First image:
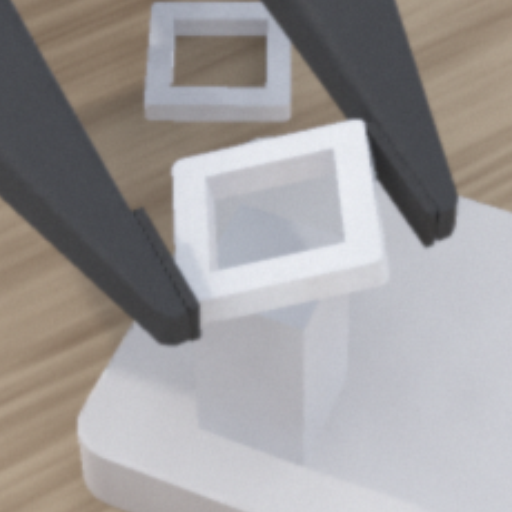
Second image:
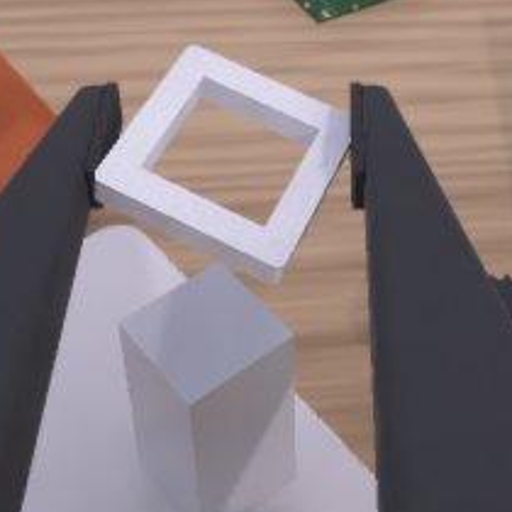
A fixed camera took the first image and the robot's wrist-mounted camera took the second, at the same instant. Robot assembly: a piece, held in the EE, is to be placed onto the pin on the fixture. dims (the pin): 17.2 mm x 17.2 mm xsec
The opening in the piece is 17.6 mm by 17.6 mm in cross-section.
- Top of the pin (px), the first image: (271, 265)
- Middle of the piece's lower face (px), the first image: (281, 232)
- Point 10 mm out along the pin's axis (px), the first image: (271, 219)
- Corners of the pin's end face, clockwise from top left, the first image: (240, 203), (351, 240), (304, 330), (190, 290)
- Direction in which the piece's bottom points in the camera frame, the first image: [0.25, 0.74, 0.62]
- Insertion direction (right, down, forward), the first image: [0.01, 0.70, 0.71]
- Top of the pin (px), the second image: (205, 328)
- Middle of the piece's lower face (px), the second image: (228, 168)
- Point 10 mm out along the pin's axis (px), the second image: (201, 278)
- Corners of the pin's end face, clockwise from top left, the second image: (117, 321), (219, 260), (294, 335), (188, 406)
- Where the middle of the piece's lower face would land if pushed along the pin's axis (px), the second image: (234, 271)
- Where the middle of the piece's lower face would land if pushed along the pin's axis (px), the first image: (282, 325)
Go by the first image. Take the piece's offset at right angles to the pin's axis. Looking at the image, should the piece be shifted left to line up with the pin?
Yes
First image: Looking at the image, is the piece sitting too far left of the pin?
No
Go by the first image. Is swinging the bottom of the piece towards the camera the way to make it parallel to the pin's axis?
No
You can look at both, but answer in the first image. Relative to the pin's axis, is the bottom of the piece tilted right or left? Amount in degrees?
Right, 14°
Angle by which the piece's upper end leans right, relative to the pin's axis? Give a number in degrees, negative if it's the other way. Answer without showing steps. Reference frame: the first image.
-14
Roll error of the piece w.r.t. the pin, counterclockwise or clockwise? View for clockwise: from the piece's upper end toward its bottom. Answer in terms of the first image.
Counterclockwise
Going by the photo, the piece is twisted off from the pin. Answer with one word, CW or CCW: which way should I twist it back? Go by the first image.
CW
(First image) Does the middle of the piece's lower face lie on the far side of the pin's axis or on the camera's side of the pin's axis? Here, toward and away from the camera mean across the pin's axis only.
Camera's side
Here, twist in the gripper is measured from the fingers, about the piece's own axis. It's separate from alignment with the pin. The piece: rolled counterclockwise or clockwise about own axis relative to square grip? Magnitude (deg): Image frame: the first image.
Clockwise, 23°
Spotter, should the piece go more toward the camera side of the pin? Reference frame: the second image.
Yes
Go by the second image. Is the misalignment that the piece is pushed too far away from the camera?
Yes
